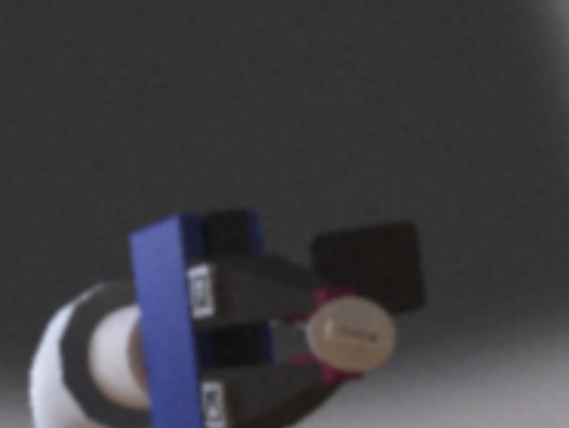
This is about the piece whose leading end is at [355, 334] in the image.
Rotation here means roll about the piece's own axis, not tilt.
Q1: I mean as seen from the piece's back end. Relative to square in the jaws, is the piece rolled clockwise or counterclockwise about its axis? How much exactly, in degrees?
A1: 18° counterclockwise

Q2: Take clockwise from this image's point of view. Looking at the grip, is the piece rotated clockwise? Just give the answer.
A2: Yes

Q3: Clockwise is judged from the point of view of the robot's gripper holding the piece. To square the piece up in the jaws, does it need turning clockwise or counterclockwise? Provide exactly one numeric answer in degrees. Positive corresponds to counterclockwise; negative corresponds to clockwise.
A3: -18

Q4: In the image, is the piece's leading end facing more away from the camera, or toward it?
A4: Toward
